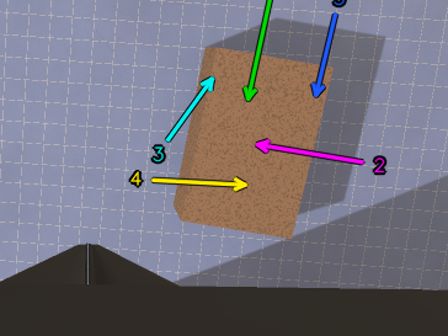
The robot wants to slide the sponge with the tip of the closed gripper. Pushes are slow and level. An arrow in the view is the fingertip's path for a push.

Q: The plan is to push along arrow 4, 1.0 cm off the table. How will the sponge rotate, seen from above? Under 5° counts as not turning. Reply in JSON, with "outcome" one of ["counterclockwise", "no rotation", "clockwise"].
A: {"outcome": "counterclockwise"}
